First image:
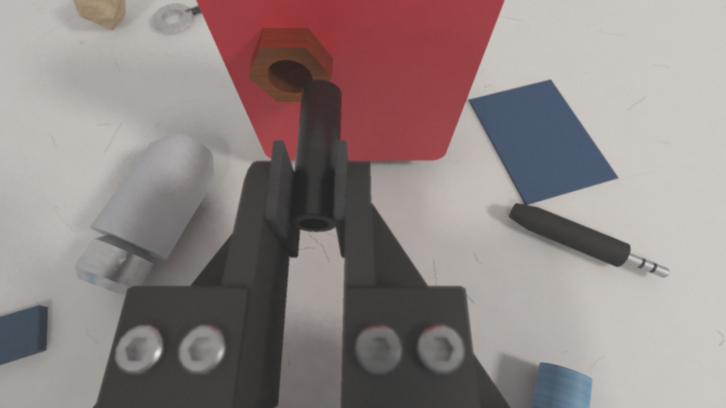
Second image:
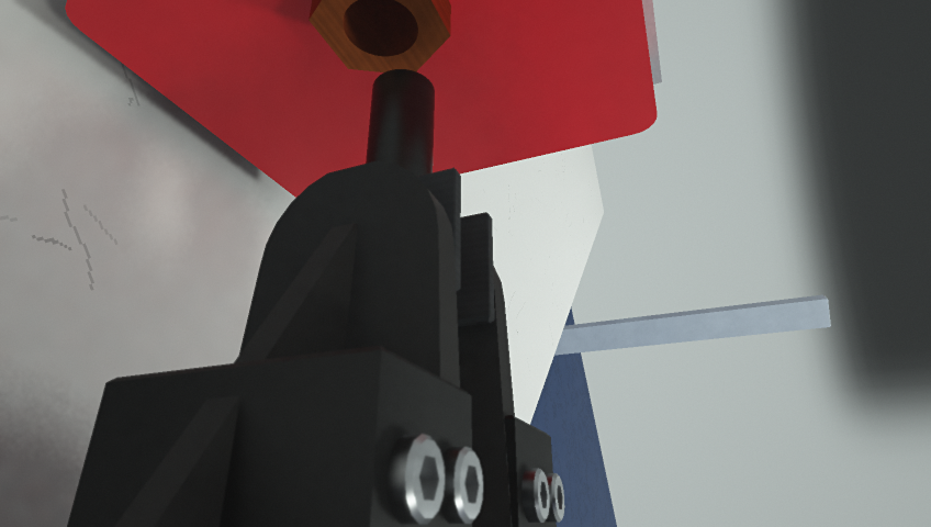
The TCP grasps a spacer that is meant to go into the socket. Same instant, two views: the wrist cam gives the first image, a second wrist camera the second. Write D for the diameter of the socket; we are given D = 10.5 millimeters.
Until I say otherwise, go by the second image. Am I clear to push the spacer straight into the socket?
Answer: Not yet. Move the spacer 3.9 mm to the left and 6.6 mm toward the viewer. Then guide it straight in.
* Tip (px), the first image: [321, 94]
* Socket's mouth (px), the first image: [290, 77]
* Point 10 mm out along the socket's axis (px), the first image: [286, 111]
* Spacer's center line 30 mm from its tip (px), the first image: [314, 214]
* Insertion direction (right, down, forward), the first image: [0.00, -0.91, 0.42]
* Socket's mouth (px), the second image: [380, 28]
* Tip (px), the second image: [403, 91]
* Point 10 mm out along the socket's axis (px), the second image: [376, 83]
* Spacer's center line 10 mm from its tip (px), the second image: [400, 147]
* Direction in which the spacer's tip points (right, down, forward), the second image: [0.00, -0.91, 0.42]
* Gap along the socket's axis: 5.0 mm
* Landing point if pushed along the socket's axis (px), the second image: [405, 66]
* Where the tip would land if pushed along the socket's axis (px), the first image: [322, 77]
